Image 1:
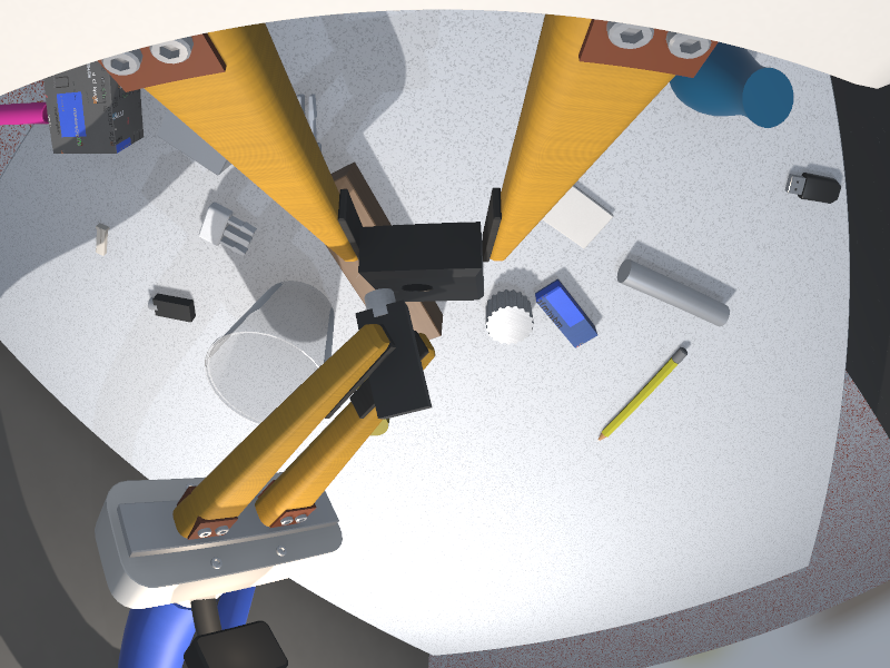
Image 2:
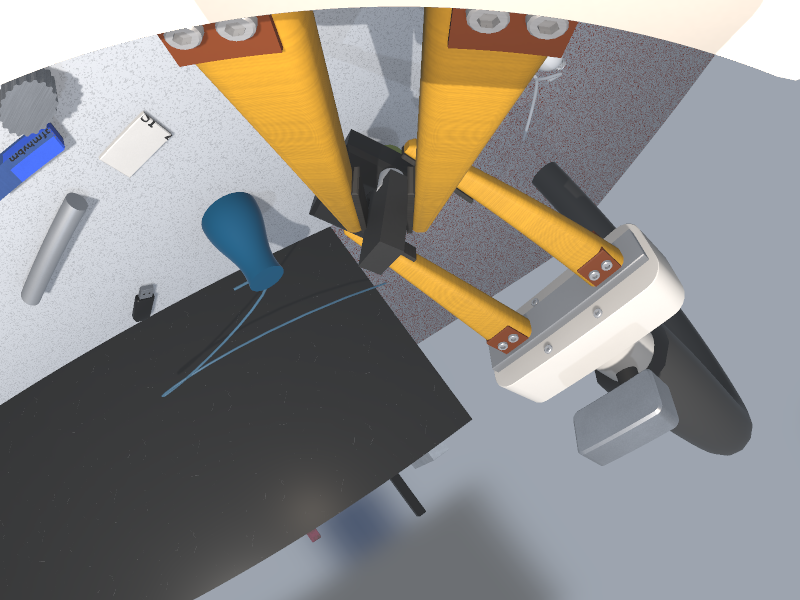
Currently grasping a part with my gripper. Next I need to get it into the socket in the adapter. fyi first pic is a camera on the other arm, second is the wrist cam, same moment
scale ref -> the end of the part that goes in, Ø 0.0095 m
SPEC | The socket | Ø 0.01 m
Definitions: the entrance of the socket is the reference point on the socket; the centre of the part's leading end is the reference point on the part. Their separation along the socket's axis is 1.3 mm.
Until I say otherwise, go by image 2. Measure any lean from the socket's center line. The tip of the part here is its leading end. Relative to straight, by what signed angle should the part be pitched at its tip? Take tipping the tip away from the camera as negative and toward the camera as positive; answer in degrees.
-14°
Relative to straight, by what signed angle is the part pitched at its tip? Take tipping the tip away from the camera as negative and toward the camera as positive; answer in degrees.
+14°
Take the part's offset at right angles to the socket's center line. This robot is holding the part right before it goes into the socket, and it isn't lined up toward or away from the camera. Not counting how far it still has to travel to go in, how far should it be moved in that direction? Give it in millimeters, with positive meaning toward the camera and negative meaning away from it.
-11.7 mm
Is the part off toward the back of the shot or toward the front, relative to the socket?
Toward the front
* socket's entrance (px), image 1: (417, 288)
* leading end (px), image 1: (378, 293)
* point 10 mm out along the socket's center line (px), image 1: (417, 319)
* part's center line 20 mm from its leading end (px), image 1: (392, 354)
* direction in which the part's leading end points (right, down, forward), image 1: [-0.24, -0.95, 0.20]
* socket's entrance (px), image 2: (378, 201)
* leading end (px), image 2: (392, 177)
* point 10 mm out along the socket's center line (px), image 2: (377, 215)
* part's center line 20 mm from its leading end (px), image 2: (386, 216)
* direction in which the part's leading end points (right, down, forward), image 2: [0.09, -0.85, 0.51]
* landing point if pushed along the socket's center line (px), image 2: (392, 175)
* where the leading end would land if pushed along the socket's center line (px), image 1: (378, 290)
